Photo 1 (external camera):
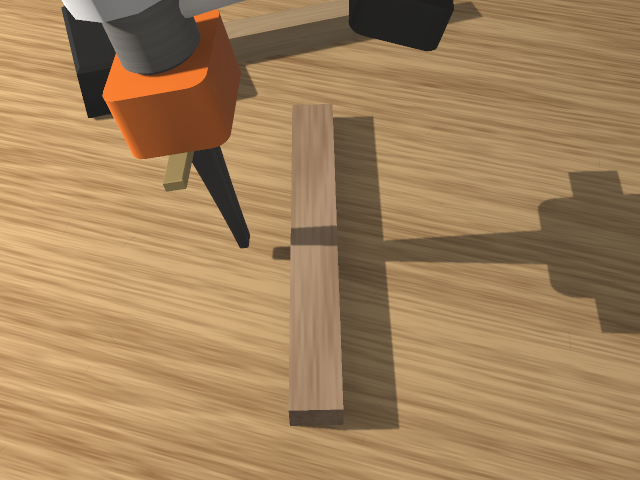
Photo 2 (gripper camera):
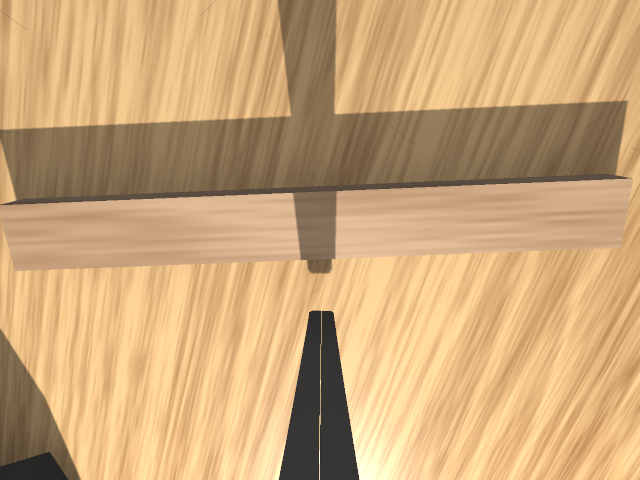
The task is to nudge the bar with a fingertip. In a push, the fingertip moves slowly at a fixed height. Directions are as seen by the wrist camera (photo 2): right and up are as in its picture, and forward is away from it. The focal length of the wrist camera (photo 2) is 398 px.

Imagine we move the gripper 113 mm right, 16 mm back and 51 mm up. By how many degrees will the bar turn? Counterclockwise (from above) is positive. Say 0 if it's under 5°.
8

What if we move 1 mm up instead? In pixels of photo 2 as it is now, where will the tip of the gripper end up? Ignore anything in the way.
[321, 313]

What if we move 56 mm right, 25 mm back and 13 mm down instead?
[477, 364]

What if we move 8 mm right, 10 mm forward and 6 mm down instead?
[338, 323]

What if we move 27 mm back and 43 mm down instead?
[321, 449]
